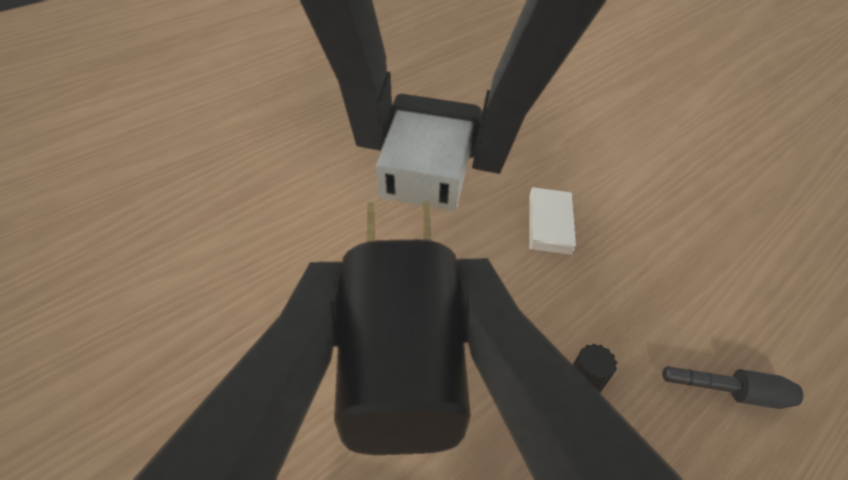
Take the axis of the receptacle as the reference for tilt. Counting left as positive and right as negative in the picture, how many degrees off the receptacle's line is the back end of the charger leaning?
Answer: -15°
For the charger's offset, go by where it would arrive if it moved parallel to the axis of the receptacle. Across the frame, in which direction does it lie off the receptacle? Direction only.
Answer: left
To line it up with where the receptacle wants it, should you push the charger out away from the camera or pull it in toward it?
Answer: Pull in
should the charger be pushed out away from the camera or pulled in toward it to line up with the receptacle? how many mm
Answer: pulled in toward the camera, 4.8 mm
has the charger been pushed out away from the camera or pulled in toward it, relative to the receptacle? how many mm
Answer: pushed out away from the camera, 4.8 mm
